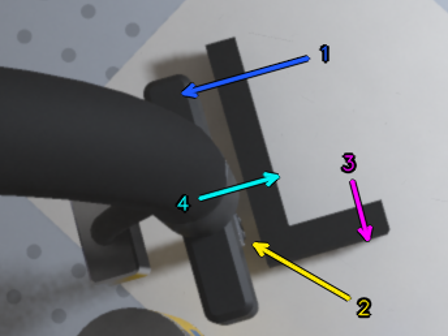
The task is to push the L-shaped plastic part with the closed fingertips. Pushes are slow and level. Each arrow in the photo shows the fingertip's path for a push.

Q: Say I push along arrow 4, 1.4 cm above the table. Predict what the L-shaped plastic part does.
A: It slides along with almost no turn.
